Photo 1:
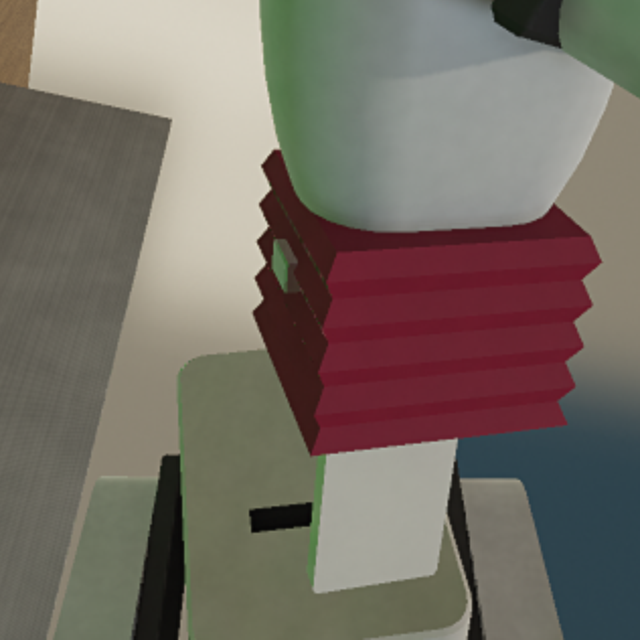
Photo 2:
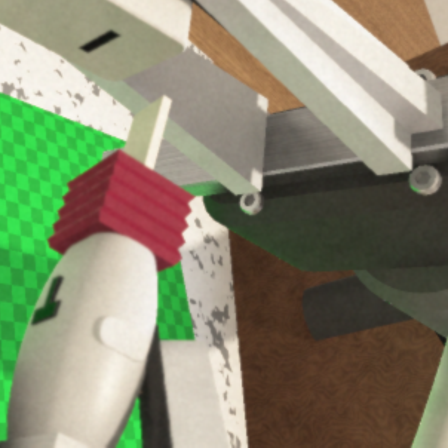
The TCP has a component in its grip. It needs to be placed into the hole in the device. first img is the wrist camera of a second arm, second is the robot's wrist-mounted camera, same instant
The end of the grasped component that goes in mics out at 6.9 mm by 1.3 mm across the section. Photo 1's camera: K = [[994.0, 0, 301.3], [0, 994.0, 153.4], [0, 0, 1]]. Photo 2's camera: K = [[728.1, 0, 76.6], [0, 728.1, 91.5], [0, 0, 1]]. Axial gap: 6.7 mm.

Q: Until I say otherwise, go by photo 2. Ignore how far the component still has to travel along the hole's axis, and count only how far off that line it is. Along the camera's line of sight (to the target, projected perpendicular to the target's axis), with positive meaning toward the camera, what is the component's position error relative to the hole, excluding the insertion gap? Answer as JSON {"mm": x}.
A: {"mm": -3.3}
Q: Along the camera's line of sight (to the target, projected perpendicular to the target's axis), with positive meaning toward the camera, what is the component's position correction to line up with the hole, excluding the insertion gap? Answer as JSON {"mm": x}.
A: {"mm": 3.3}
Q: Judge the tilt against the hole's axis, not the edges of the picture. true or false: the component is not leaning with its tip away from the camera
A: false
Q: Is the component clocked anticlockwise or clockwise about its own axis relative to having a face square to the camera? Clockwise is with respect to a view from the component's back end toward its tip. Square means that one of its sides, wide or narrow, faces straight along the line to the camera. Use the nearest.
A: Clockwise
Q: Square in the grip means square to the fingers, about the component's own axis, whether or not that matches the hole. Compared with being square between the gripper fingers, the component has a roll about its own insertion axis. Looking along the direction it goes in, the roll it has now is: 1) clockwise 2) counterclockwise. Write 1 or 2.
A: 1
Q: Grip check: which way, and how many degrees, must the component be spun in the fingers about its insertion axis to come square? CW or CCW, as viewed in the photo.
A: CCW 31°
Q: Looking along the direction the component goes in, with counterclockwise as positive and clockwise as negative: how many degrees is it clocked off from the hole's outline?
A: 7°
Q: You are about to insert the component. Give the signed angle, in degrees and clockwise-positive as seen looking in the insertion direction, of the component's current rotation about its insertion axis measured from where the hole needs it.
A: -7°
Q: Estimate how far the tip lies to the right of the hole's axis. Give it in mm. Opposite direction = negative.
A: 8.6
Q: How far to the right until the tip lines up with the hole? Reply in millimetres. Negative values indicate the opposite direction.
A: -8.6
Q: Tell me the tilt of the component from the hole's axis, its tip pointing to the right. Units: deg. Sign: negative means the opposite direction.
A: 6
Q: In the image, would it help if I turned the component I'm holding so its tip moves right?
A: No
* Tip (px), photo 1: [371, 575]
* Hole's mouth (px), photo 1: [307, 514]
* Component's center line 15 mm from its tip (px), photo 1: [402, 336]
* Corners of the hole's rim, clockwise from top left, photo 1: [248, 509], [361, 496], [366, 519], [251, 533]
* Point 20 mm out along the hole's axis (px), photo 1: [308, 281]
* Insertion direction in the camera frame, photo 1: [0.00, 0.82, 0.57]
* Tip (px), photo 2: [152, 107]
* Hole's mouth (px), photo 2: [99, 41]
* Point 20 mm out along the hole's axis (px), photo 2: [71, 179]
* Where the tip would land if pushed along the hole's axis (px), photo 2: [159, 64]
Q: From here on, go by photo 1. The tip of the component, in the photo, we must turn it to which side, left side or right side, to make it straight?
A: right
